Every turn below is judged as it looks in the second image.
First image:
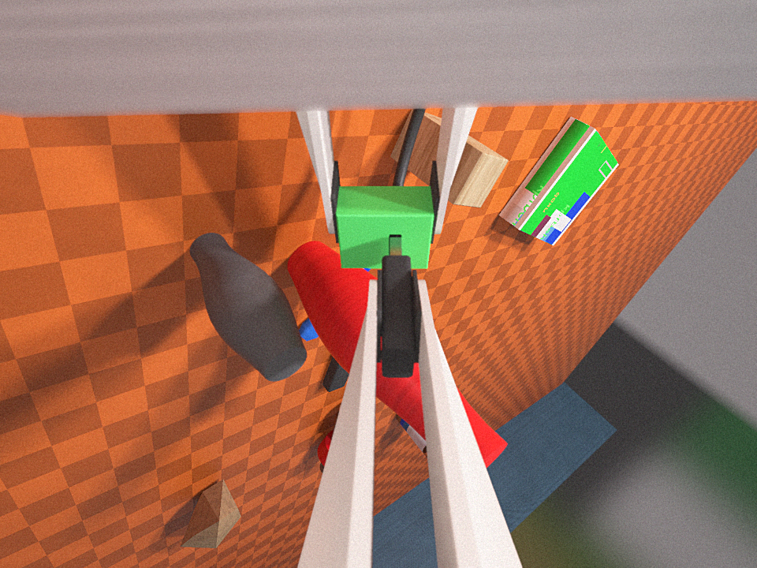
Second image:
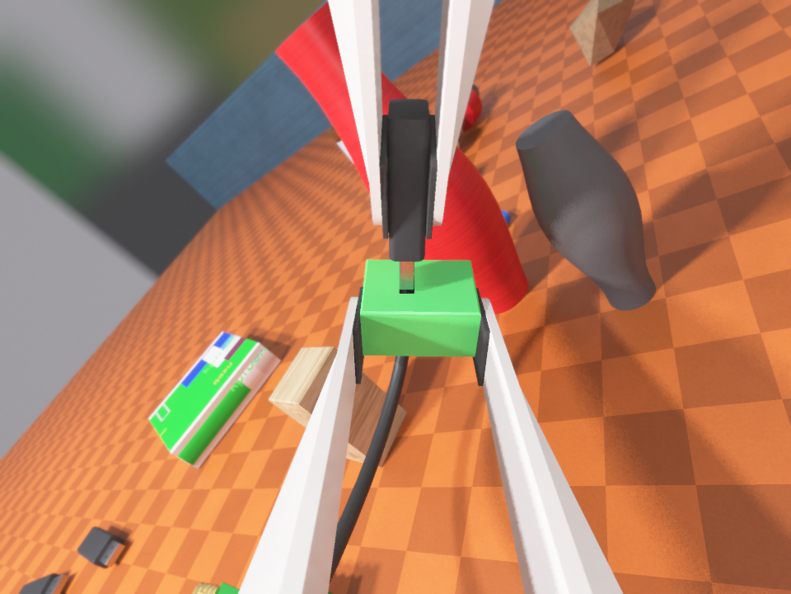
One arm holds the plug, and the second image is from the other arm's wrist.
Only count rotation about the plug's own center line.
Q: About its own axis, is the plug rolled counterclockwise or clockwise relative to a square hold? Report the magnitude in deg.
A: 0 degrees
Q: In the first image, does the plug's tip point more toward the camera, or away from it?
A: away
